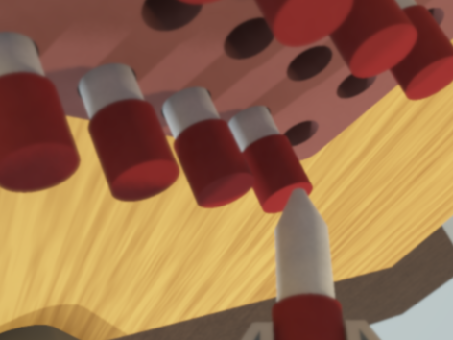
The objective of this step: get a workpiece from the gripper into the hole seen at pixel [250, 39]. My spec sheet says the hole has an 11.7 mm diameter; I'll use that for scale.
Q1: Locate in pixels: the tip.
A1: x=298, y=192
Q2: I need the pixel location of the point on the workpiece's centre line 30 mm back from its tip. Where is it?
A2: x=307, y=324
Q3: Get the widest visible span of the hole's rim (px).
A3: 57 px
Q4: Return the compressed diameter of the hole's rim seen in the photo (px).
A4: 35 px
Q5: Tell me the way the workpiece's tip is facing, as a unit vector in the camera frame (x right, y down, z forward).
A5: [-0.02, -0.80, 0.60]
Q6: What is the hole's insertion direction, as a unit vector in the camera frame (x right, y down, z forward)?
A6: [-0.40, -0.82, 0.41]
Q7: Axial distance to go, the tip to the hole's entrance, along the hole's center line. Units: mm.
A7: 28 mm
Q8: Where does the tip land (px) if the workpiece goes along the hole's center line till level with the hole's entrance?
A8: x=247, y=91
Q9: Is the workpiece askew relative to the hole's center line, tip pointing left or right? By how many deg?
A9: right, 18 deg
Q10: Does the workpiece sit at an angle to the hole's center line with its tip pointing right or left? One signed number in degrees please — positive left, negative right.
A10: -18
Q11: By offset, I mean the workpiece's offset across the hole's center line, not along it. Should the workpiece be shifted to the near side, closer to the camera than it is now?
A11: Yes
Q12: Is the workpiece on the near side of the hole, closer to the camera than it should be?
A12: No
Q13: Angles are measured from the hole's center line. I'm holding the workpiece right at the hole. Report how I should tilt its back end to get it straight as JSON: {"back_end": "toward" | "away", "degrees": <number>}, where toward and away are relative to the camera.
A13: {"back_end": "away", "degrees": 17}
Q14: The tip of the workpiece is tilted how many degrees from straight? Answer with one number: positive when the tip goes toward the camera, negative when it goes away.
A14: -17°
